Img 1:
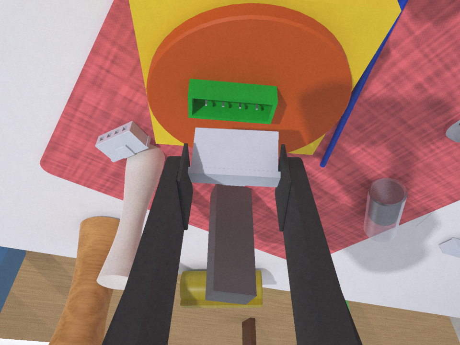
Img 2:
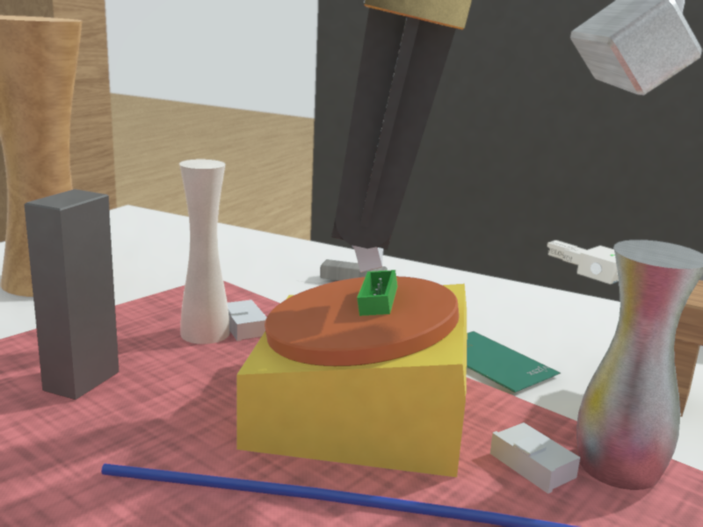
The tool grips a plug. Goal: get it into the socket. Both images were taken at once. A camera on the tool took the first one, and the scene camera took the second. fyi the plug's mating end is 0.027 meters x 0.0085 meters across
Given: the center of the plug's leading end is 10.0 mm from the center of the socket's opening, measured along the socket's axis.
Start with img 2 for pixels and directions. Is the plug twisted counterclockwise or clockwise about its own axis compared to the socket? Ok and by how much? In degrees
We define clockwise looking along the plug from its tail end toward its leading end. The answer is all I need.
counterclockwise, 7°

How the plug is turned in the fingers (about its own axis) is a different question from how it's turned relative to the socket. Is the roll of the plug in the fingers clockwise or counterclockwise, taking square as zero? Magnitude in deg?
counterclockwise, 1°

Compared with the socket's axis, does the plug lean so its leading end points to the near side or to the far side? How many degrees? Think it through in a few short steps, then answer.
Leading end at [372, 260]
10 mm back along its center line: [365, 236]
If it were straight, that would be at [369, 236]
The difference has a component of 0.4 px to the far side
At about 0.7 px/mm, that's 0.4 / 0.7 = 0.6 mm
Its tail end leans asin(0.6 / 10) = 3° that way, so its leading end points to the near side
Final answer: near side, 3°

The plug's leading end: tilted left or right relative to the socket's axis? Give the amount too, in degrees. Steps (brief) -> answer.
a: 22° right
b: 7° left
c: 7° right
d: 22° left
Leading end at [372, 260]
10 mm back along its center line: [365, 236]
If it were straight, that would be at [369, 236]
The difference has a component of 3.4 px left
At about 2.6 px/mm, that's 3.4 / 2.6 = 1.3 mm
Its tail end leans asin(1.3 / 10) = 7° that way, so its leading end points right
Final answer: c

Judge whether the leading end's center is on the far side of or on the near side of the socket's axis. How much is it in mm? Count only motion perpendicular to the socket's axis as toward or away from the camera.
near side, 1.9 mm

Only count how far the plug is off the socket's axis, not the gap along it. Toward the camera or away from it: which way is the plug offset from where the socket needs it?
Toward
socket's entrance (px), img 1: [231, 110]
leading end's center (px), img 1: [236, 135]
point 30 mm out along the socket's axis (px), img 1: [229, 187]
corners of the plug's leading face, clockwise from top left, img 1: [195, 126], [278, 130], [275, 142], [198, 139]
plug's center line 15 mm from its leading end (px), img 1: [234, 176]
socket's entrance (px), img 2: [377, 283]
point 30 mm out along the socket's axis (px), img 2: [368, 209]
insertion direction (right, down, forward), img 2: [0.12, 0.94, 0.31]
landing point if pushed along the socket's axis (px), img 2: [375, 284]
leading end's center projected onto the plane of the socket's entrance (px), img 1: [237, 111]

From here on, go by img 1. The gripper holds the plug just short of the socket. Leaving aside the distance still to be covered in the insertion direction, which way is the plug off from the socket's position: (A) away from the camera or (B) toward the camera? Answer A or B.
A

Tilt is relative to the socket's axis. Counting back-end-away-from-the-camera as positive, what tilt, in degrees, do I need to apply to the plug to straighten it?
-8 degrees

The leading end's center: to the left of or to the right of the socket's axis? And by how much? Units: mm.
right, 2.0 mm

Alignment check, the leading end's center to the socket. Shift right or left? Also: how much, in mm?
left, 2.0 mm
